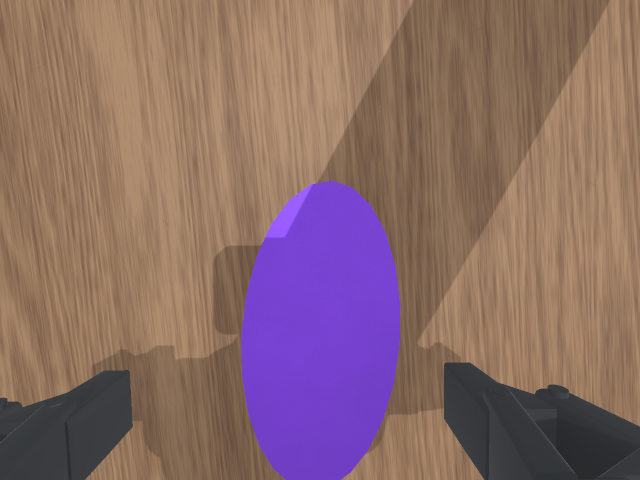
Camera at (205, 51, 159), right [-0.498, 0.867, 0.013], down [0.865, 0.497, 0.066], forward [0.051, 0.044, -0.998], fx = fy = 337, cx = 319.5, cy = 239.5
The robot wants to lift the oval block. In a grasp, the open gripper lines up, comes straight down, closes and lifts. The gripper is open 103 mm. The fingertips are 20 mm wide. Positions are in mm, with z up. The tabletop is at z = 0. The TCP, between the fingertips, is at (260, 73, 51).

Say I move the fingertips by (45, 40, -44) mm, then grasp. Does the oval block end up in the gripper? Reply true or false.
false
